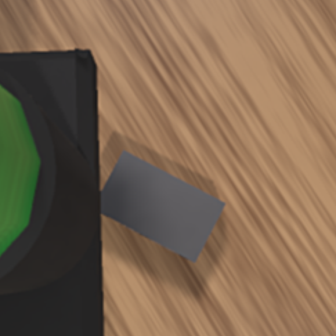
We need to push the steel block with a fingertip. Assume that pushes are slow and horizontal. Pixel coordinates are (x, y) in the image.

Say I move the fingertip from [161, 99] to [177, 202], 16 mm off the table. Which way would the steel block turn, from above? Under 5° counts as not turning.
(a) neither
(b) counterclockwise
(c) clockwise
c
